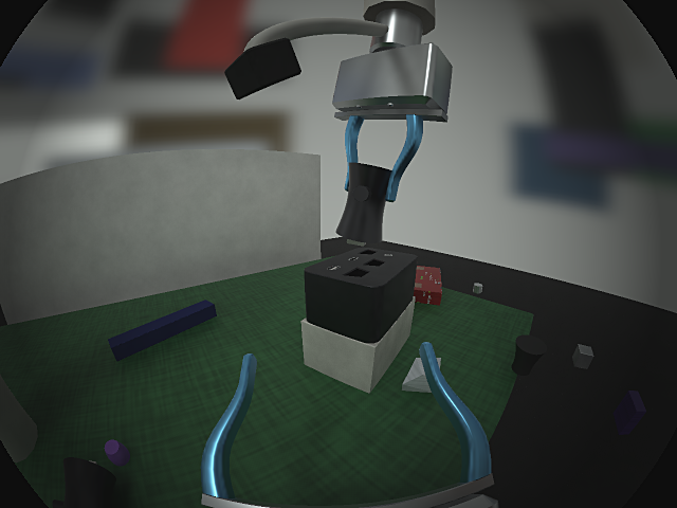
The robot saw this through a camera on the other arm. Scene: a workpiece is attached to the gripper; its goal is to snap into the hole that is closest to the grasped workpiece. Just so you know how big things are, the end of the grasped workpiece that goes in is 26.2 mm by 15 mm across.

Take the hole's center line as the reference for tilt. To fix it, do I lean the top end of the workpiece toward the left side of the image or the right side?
Left side
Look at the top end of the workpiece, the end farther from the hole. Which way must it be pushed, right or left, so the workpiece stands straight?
Left
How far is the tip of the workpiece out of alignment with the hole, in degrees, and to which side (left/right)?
10.5 degrees, left
